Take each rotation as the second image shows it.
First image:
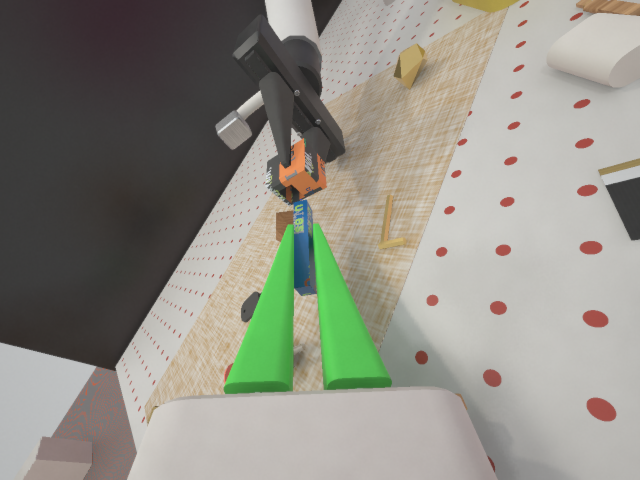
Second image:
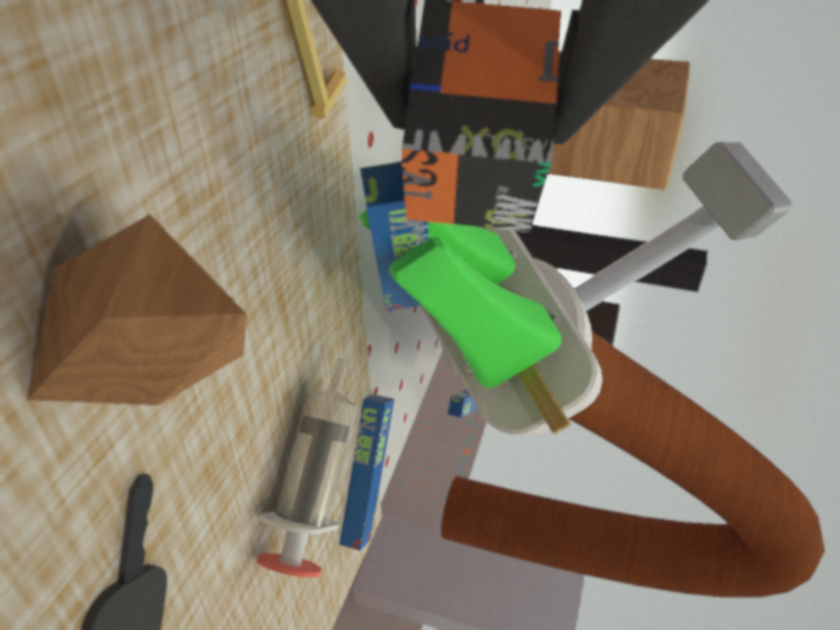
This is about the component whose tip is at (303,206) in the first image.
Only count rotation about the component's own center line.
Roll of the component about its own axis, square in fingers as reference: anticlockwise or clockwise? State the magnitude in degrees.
Clockwise, 18°

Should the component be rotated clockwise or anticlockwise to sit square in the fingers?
Anticlockwise
